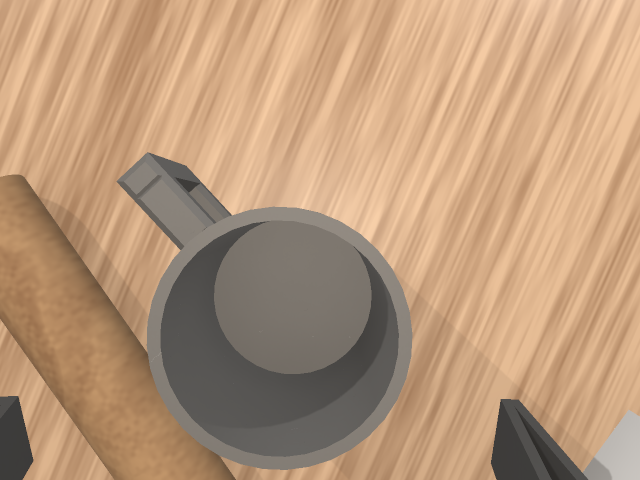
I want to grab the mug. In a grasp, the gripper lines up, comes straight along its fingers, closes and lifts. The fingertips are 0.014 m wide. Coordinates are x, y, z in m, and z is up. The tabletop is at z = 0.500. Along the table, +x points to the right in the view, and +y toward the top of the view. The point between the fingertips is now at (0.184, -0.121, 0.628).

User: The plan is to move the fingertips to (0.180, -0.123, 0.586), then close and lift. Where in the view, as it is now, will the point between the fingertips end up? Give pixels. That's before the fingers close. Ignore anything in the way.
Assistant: (262, 378)

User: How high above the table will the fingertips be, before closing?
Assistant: 0.086 m

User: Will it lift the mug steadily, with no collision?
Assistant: No
